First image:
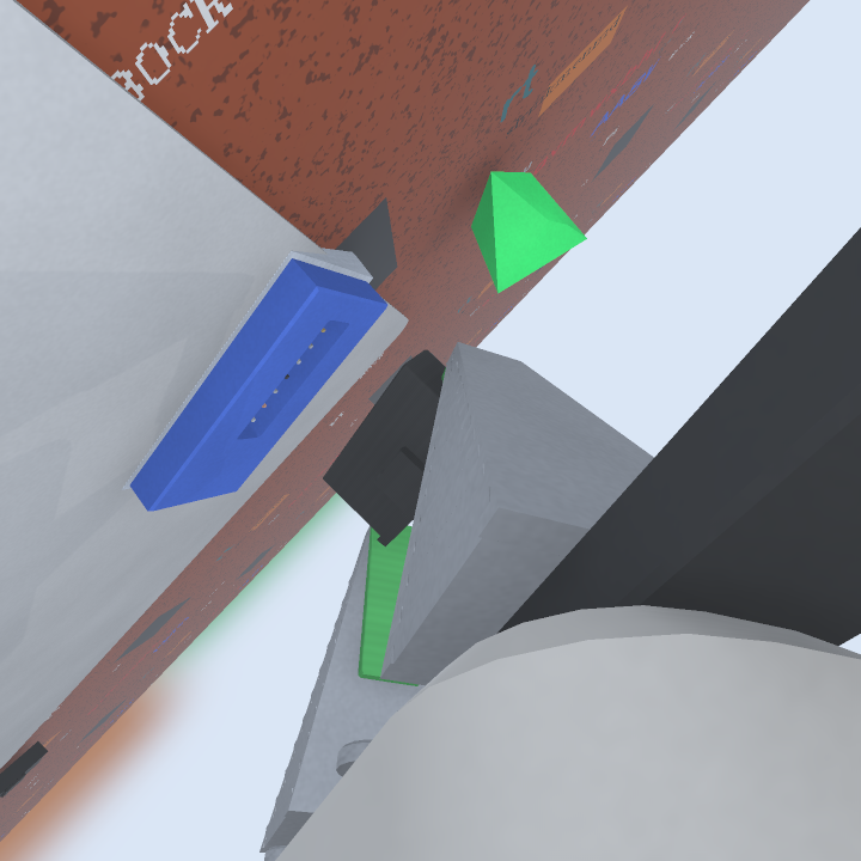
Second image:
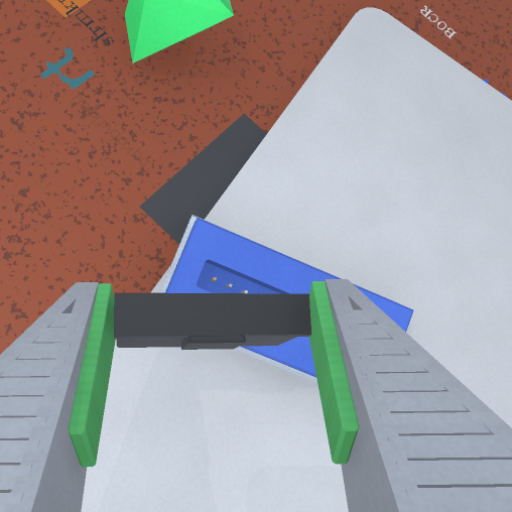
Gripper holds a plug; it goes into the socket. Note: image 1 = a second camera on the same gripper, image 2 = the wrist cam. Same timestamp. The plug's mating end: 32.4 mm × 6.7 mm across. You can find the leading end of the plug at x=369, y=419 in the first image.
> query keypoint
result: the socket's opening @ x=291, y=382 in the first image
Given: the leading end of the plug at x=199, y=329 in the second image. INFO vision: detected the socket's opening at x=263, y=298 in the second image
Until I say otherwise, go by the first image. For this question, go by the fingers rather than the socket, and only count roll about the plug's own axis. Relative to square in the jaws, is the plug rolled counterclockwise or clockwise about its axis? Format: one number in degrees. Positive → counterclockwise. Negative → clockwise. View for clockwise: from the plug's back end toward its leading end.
1.5
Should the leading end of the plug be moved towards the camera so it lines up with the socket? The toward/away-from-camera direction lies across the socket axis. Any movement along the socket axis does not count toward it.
no
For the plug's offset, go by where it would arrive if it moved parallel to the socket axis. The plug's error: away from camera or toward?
Toward the camera.
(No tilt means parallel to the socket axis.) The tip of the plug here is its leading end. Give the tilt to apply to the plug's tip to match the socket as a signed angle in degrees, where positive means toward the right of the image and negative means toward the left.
+5.5°
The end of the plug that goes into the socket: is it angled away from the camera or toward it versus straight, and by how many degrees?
Toward the camera, 9.8°
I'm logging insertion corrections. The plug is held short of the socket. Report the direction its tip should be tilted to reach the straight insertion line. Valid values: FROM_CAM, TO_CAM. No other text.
FROM_CAM
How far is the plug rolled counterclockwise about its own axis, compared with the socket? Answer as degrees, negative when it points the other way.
22.6
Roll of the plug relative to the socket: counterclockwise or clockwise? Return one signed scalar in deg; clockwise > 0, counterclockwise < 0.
-22.6
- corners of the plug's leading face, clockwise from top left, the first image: x=403, y=364, x=427, y=346, x=344, y=460, x=320, y=479
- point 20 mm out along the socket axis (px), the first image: x=353, y=456
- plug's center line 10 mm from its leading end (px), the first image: x=413, y=462
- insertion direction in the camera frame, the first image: [-0.64, -0.73, 0.23]
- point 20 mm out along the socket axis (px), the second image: x=284, y=294
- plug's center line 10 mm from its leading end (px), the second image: x=209, y=321
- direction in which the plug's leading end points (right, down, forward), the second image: [-0.19, 0.26, 0.95]
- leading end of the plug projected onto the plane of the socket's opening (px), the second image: x=189, y=327
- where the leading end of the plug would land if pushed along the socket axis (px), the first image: x=288, y=325
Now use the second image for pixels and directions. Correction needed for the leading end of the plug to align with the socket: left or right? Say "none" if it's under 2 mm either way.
right
